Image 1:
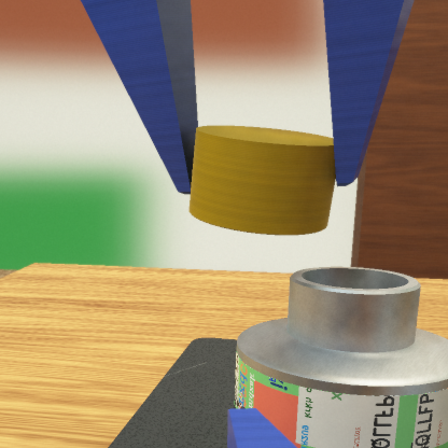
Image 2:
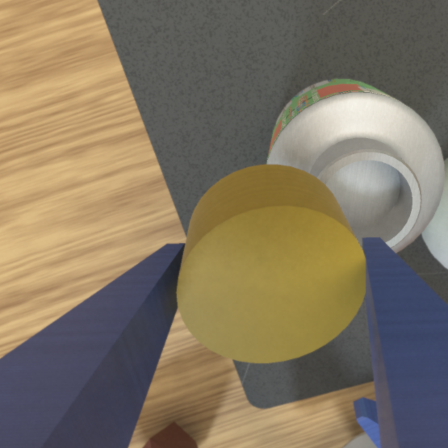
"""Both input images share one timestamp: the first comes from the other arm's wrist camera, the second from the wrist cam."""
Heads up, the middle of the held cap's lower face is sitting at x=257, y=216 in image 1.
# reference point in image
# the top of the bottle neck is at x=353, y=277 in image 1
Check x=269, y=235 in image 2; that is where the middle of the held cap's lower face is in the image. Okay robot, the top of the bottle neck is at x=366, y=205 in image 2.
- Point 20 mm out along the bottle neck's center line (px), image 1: x=358, y=217
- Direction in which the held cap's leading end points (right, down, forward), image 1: [-0.08, 0.92, 0.37]
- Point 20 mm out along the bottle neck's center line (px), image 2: x=377, y=228
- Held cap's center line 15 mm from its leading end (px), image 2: x=273, y=262
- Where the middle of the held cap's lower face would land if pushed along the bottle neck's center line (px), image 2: x=271, y=212
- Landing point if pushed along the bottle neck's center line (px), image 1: x=255, y=268
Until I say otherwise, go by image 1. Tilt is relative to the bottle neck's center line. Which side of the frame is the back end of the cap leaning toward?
Right
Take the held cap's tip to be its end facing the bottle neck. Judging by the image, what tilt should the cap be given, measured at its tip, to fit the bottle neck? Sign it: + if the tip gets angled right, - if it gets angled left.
5°
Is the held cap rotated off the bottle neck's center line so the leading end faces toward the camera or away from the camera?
Away
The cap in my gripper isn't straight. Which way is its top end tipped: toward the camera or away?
Toward the camera.
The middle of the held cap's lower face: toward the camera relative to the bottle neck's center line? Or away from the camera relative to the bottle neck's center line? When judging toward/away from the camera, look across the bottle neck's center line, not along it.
Away
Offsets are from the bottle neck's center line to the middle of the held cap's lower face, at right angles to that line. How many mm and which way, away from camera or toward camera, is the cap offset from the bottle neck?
8 mm away from the camera.
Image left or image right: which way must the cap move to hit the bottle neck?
Image right
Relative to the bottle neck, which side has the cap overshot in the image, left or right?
Left
